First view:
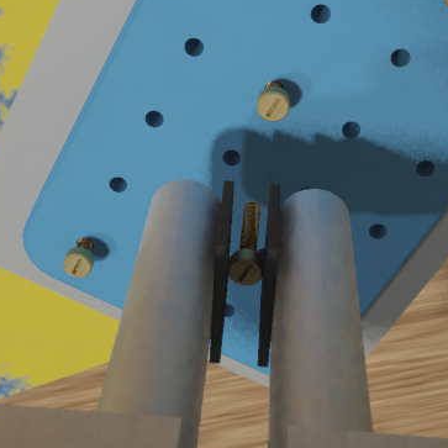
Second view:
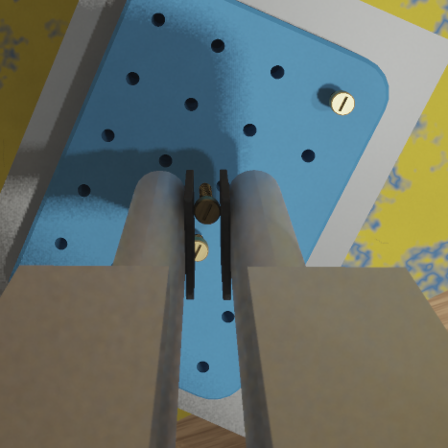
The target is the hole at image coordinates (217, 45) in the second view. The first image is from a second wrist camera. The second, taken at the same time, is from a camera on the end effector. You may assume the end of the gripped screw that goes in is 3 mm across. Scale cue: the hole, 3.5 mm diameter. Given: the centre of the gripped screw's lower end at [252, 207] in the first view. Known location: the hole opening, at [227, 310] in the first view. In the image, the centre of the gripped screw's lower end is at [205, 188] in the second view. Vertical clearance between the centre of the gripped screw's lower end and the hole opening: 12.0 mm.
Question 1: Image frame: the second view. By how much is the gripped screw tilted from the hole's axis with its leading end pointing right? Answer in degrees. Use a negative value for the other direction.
-1
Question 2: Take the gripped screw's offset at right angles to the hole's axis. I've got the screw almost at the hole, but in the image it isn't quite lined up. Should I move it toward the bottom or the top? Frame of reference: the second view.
top
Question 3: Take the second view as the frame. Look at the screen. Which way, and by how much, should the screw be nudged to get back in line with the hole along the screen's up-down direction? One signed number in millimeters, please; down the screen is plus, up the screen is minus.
-33 mm
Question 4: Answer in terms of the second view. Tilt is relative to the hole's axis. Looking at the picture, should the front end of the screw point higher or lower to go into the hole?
higher
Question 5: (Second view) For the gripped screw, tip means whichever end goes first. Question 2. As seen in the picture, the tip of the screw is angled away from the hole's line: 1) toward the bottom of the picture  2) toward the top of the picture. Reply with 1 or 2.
1
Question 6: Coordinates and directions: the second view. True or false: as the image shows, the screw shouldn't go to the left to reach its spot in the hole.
True
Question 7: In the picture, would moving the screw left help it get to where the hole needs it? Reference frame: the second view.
No
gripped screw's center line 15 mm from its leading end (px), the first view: [247, 258]
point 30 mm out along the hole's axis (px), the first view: [215, 414]
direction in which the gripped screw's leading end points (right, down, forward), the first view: [0.07, -0.54, 0.84]
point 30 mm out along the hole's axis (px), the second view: [222, 60]
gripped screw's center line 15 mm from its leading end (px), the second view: [206, 206]
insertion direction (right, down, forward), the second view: [0.07, -0.18, 0.98]
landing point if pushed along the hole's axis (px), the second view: [204, 174]
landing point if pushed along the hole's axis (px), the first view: [255, 174]
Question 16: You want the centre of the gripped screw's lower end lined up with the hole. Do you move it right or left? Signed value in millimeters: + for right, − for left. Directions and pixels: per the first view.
-3
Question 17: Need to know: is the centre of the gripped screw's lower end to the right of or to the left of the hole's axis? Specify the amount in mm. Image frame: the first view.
right, 3 mm
